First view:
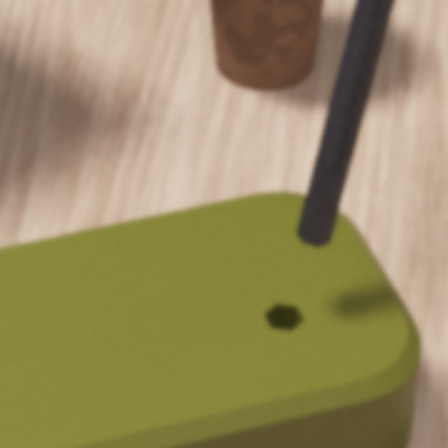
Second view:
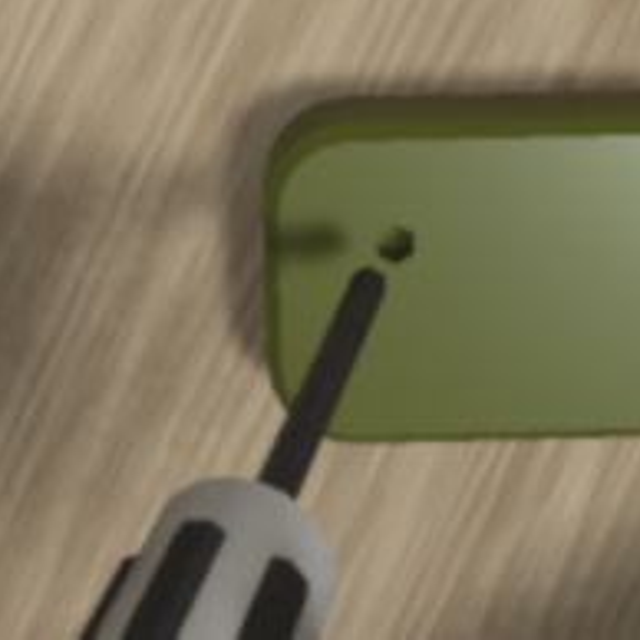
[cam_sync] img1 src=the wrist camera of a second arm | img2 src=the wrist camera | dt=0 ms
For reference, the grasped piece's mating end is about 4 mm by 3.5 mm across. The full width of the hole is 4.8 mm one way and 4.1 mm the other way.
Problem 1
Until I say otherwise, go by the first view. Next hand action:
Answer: Tilt the grasped piece's tail end 10° left and 16° toward the camera, pivoting on its leading end. Shift the grasped piece 2.8 mm left and 2.1 mm toward the camera. Then guide it straight in.
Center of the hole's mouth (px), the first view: (284, 317)
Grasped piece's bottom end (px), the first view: (312, 240)
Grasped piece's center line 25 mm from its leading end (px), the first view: (366, 33)
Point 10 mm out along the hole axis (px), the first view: (287, 252)
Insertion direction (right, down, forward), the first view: [0.04, 0.77, 0.63]
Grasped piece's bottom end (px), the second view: (370, 281)
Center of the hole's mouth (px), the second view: (395, 244)
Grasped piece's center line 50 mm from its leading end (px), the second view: (235, 580)
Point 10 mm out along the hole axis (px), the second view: (401, 272)
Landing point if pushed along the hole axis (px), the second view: (365, 252)
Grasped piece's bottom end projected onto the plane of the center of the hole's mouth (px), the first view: (308, 306)
